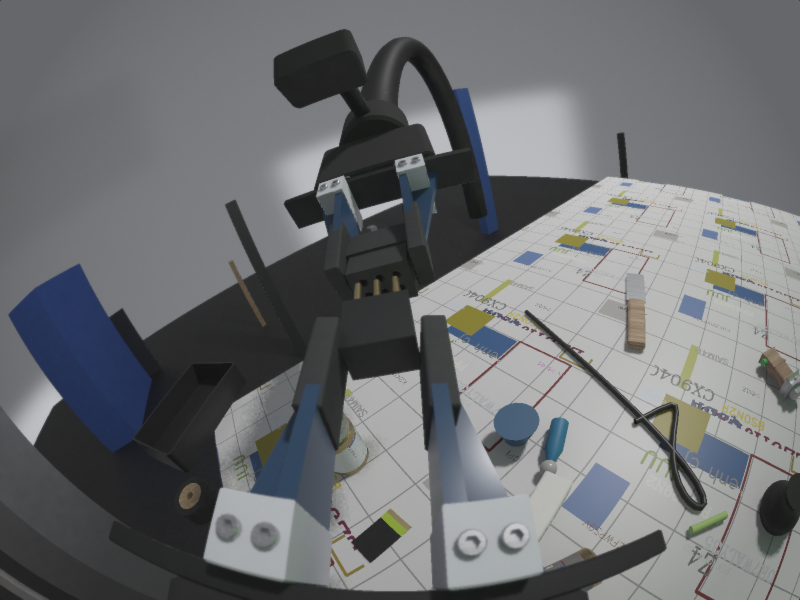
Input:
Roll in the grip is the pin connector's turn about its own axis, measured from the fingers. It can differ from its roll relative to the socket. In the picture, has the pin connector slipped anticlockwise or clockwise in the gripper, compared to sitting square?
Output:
anticlockwise
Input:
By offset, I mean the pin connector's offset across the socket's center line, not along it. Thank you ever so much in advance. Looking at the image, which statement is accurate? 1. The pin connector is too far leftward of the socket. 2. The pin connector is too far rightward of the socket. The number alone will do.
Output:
1
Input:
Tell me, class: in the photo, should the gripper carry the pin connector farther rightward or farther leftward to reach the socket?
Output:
It should carry it farther rightward.
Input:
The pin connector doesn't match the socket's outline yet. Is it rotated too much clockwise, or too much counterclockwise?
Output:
It's rotated too much clockwise.
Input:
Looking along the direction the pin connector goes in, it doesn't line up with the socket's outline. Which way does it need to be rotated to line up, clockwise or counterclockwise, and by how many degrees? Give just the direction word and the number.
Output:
counterclockwise 6
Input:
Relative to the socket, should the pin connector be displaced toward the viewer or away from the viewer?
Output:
Away from the viewer
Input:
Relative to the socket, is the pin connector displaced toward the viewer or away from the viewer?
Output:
Toward the viewer
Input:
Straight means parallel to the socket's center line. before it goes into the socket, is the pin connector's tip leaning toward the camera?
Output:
no
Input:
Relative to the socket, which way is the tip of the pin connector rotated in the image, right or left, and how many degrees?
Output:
Left, 4 degrees
